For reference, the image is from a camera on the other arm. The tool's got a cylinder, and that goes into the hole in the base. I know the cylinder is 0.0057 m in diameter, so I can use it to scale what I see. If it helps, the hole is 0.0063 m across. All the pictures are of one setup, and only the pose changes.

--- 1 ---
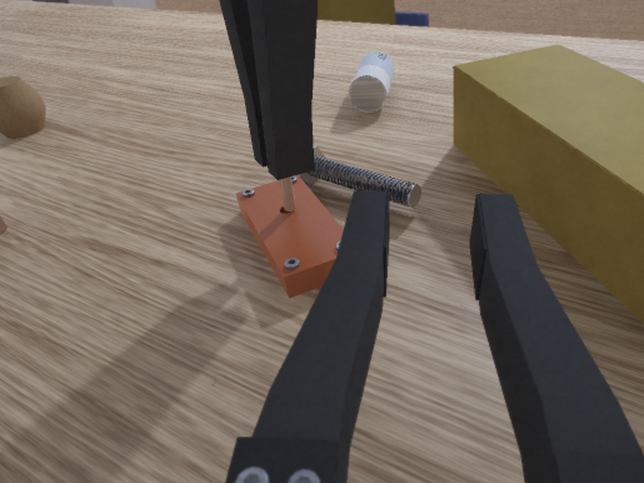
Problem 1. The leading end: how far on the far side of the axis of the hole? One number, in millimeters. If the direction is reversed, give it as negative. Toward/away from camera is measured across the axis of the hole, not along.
-1.3
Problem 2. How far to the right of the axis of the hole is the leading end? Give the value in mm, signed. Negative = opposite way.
2.1
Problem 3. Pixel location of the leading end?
[290, 209]
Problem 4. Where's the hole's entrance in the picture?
[286, 209]
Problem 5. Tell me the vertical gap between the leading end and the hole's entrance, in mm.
0.3 mm

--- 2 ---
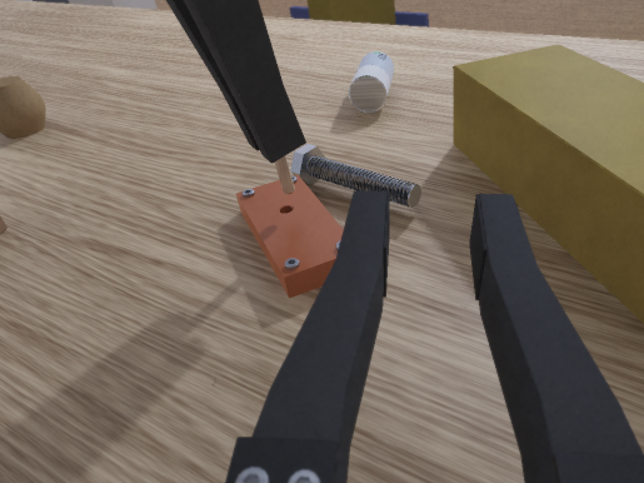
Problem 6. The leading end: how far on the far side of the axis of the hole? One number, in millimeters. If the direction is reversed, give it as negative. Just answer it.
-1.9
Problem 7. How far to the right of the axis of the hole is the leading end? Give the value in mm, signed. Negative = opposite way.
3.3
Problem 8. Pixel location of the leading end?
[289, 192]
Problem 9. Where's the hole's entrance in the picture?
[286, 209]
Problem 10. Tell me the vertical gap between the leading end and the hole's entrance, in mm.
9.8 mm

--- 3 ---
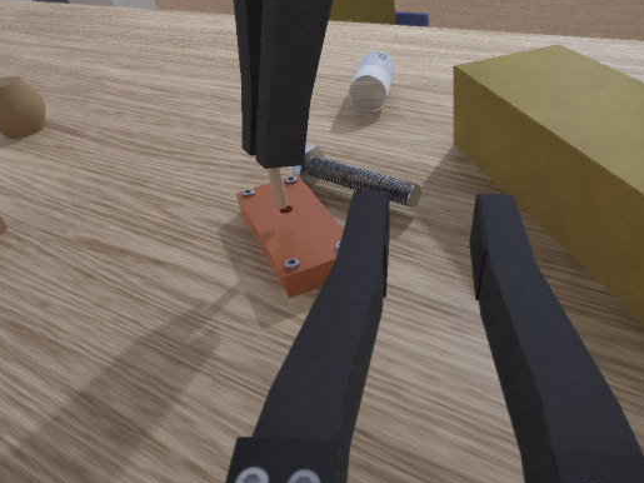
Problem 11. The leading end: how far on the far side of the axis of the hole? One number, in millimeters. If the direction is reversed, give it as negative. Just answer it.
-9.2
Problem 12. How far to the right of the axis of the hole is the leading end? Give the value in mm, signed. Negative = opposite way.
-1.4
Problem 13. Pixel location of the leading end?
[282, 207]
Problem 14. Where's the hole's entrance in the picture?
[286, 209]
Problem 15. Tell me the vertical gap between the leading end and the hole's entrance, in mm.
7.0 mm
